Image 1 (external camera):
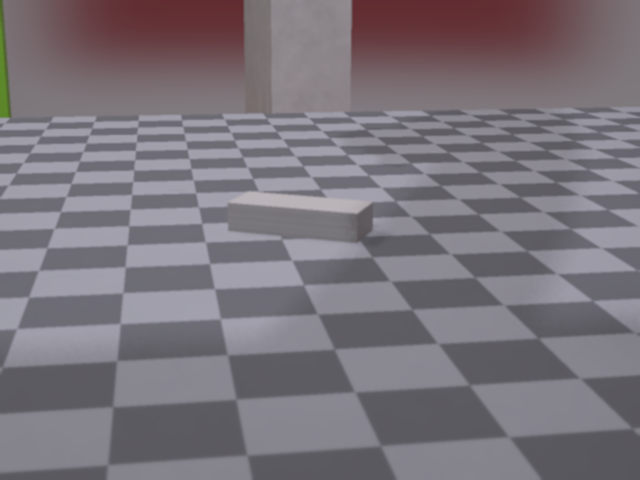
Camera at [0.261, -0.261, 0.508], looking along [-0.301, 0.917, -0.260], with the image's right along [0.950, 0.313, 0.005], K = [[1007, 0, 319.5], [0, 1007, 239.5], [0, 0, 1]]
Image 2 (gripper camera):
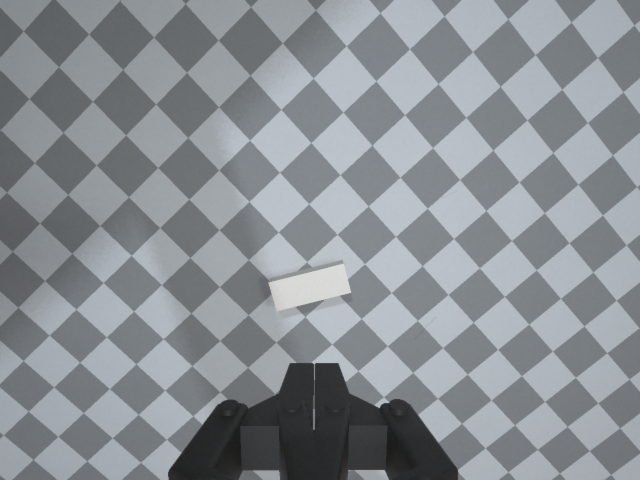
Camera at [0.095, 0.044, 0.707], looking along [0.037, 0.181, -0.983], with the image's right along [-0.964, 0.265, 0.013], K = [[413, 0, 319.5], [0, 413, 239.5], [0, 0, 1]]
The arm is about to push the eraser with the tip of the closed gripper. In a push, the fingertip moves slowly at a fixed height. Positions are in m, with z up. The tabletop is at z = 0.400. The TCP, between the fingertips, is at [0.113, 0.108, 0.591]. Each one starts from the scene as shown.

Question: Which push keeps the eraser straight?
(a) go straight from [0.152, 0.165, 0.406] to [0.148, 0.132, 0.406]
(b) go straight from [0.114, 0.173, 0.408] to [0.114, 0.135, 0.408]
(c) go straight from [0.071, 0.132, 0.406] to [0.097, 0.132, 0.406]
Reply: (c)
